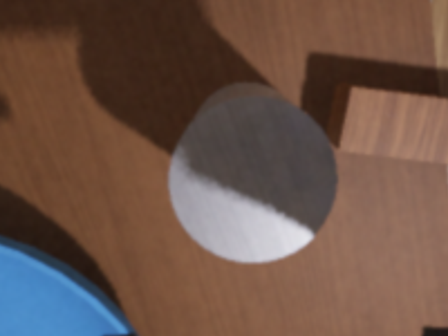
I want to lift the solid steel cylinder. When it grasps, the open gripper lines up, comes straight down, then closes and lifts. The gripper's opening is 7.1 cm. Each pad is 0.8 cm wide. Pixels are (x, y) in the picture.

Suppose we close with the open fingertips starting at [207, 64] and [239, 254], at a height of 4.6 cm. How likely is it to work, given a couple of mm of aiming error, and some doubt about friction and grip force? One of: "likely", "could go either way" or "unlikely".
could go either way
